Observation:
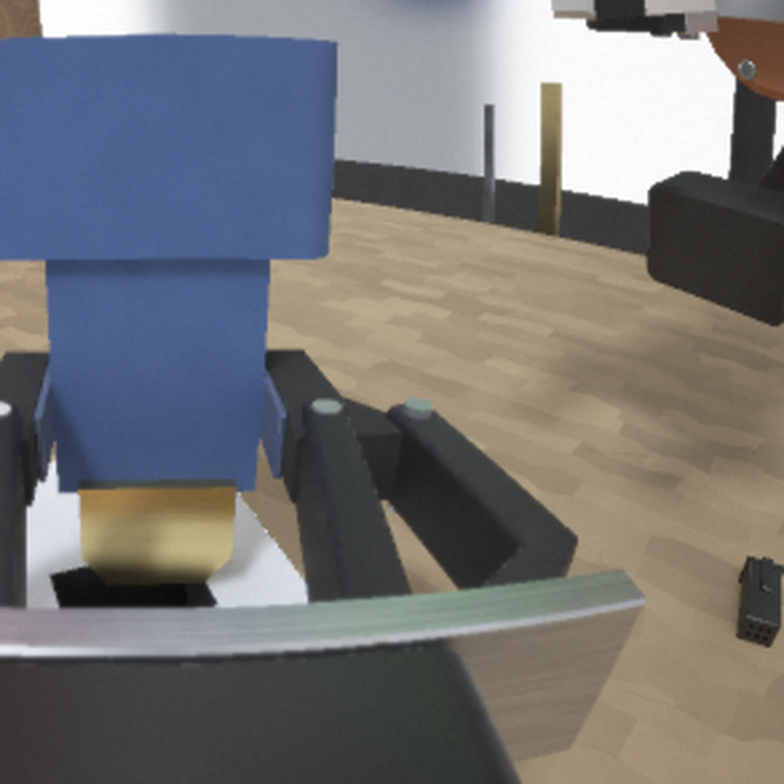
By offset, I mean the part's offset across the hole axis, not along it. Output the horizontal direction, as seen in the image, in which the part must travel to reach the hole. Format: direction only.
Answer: left

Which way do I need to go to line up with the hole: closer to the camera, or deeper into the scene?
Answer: Closer to the camera.

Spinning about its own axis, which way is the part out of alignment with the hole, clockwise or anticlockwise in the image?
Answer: It's out clockwise.

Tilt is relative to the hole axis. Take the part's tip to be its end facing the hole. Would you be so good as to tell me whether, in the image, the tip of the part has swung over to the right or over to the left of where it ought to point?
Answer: It has swung 5° over to the left.
